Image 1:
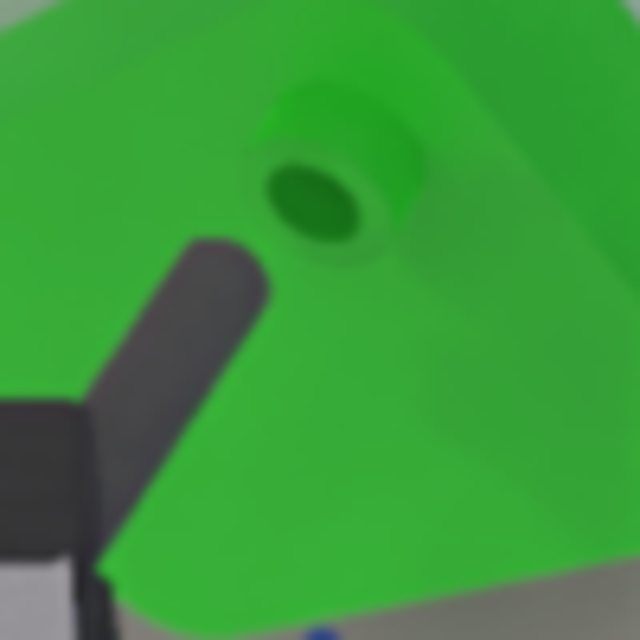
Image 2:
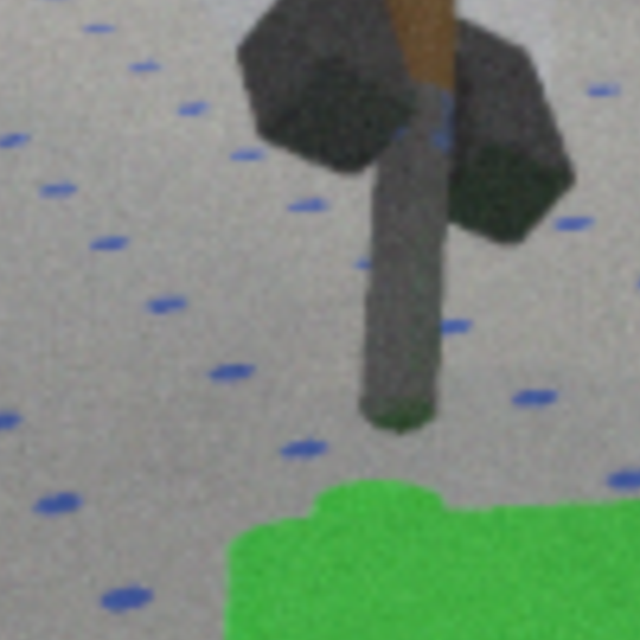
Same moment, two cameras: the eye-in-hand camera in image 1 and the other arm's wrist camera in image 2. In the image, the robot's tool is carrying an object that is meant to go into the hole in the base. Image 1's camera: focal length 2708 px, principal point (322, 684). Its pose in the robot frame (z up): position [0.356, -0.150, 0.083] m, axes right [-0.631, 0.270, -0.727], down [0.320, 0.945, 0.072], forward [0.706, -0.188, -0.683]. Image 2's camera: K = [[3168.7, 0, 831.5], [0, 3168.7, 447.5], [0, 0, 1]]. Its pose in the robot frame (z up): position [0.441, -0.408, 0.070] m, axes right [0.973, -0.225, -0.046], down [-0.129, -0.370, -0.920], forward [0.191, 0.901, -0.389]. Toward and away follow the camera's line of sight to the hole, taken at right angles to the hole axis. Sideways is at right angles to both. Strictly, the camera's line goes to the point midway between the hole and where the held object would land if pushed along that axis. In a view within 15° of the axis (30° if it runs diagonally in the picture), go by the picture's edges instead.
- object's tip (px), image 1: (235, 262)
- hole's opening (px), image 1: (313, 204)
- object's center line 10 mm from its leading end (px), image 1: (146, 396)
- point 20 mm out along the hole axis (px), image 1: (151, 472)
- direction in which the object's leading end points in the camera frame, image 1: [0.44, -0.76, 0.47]
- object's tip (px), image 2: (397, 423)
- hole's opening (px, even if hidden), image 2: (379, 505)
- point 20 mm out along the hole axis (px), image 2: (381, 251)
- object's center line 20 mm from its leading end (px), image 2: (411, 171)
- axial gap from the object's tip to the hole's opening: 5.6 mm
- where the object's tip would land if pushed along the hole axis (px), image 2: (397, 496)
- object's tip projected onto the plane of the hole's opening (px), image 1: (278, 192)

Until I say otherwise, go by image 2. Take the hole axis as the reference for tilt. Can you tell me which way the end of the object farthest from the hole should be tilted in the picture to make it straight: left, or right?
Left

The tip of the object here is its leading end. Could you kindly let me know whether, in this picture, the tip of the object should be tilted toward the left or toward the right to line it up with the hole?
The tip should be tilted toward the right.

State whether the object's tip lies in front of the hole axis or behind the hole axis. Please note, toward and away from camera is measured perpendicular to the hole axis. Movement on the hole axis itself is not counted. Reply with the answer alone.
in front

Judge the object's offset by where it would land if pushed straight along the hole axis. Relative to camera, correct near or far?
Far

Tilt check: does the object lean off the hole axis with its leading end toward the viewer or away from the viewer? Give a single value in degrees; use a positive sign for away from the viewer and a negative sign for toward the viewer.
1

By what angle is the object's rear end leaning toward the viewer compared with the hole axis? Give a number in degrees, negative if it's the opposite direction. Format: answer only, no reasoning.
1

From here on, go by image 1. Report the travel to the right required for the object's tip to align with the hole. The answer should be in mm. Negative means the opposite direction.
2.0

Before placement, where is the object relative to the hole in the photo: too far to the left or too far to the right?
It's too far to the left.
